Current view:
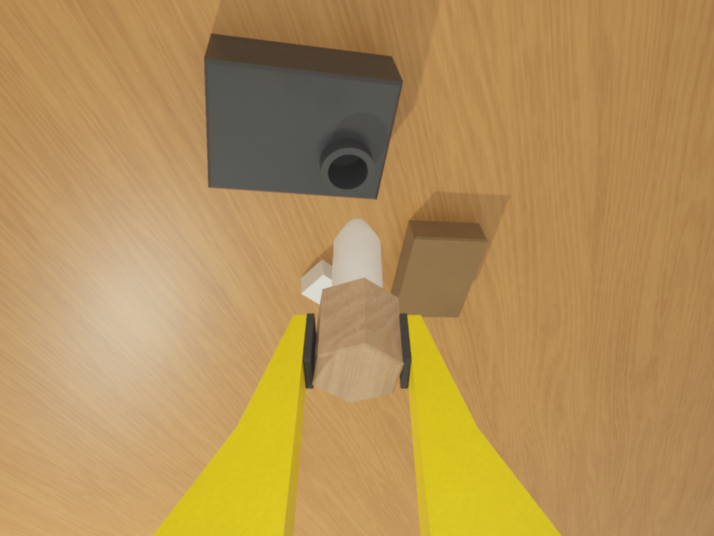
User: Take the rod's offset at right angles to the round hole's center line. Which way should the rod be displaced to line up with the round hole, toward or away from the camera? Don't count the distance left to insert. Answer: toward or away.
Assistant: away
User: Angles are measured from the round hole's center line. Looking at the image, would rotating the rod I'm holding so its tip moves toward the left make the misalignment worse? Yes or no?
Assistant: No
